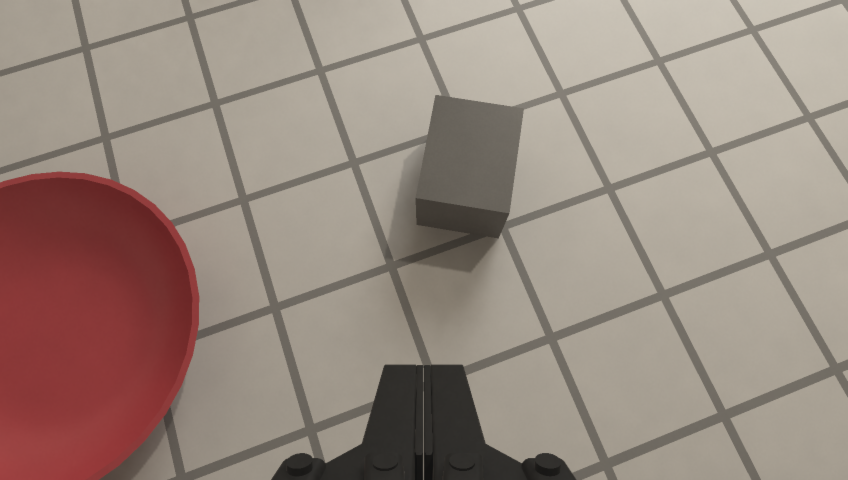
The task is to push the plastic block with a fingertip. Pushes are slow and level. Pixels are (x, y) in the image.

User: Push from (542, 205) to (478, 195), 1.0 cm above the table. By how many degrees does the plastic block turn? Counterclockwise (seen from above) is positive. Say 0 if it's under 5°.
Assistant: -27
